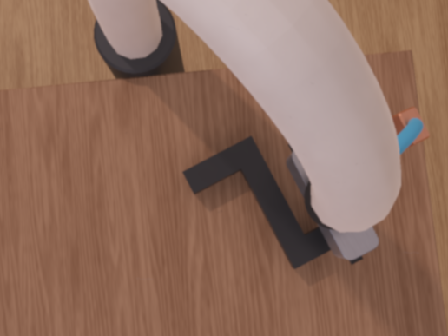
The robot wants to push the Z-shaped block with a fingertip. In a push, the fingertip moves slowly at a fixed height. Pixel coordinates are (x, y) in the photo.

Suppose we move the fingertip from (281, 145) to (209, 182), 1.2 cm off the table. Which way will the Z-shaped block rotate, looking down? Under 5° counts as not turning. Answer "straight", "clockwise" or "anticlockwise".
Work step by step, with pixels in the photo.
In the photo, it goes mostly left.
The center of mass is at (271, 202).
The push's line passes above the center of mass.
Pushing left, above the center of mass, turns it counterclockwise.
Answer: anticlockwise
